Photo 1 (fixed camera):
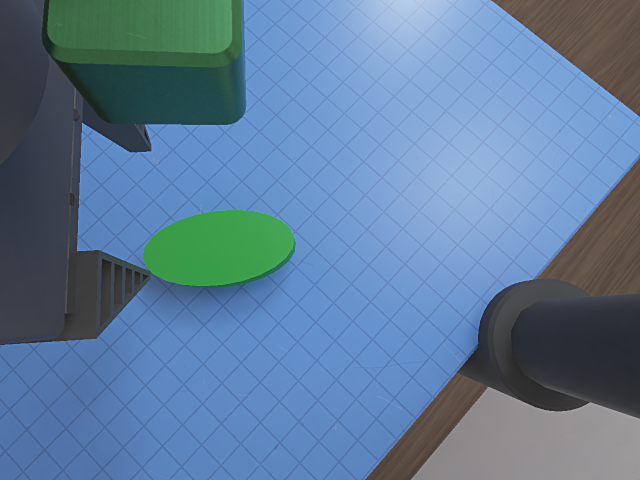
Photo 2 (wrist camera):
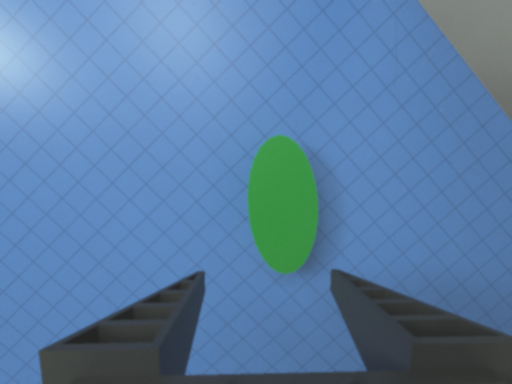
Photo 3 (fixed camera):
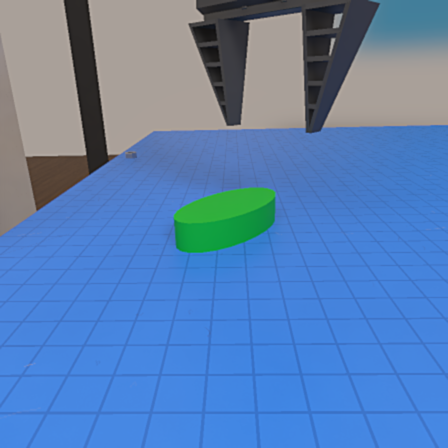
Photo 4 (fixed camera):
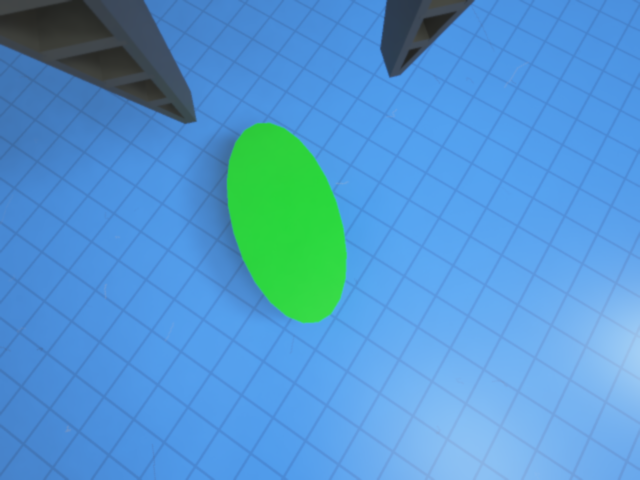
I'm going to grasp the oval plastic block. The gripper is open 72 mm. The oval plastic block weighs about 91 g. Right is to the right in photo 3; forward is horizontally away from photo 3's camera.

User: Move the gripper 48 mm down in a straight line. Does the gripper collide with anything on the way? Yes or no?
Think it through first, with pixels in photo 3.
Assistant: Path of the gripper's tip: (270, 128) to (269, 189)
Height above the table: 78 mm to 29 mm
Nothing is in the way.
Answer: No
